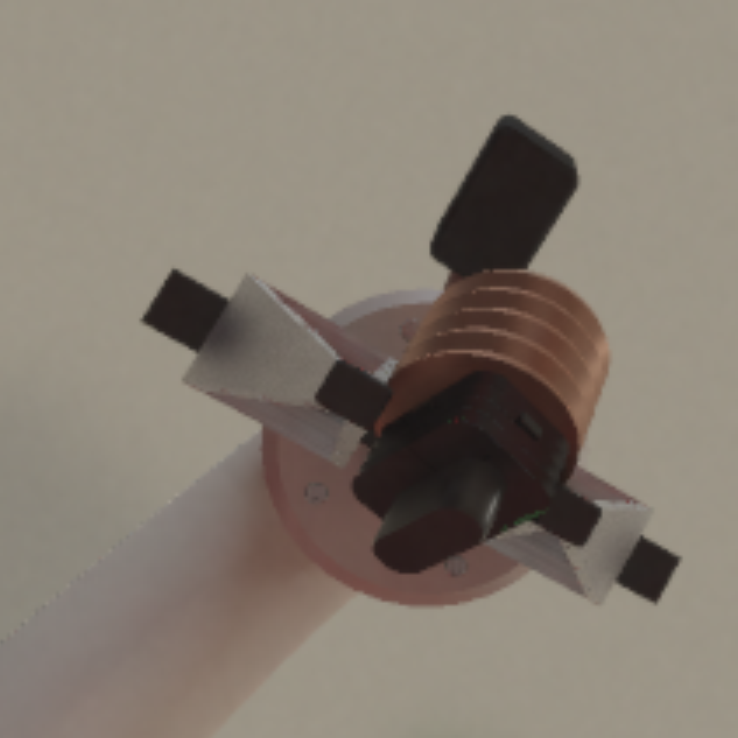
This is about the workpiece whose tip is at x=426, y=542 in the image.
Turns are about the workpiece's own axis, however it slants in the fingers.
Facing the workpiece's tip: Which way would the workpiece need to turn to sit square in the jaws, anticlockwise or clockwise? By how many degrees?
19° anticlockwise
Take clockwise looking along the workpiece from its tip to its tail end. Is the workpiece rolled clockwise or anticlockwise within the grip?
clockwise
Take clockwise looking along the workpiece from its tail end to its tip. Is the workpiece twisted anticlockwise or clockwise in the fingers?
anticlockwise
